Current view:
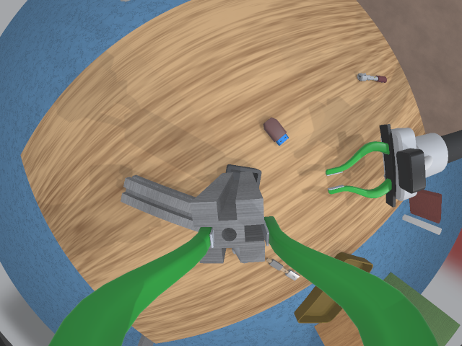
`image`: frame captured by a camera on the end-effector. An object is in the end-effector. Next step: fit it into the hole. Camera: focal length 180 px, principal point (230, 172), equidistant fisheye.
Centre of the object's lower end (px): (237, 186)
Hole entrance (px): (242, 185)
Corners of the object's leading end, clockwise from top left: (222, 173), (251, 170), (253, 199), (224, 201)
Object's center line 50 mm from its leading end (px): (235, 198)
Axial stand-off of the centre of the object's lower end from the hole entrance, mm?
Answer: Can't tell exactly from nearly end-on: about 1 to 22 mm. A look from the side would help.
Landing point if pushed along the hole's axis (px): (236, 184)
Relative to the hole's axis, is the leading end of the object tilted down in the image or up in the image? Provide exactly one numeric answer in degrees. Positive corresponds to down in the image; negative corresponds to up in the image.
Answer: 0
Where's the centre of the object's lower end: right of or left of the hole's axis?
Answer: Left
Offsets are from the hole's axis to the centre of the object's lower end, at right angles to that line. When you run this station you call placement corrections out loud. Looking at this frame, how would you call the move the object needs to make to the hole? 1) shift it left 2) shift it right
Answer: 2
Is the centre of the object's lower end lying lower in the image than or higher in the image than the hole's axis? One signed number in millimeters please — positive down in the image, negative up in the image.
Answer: -0.9
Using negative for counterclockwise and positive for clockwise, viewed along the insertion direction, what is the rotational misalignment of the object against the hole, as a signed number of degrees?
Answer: -14°
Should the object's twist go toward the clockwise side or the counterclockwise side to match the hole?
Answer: clockwise
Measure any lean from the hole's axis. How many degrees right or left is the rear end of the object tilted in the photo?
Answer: 8° left.
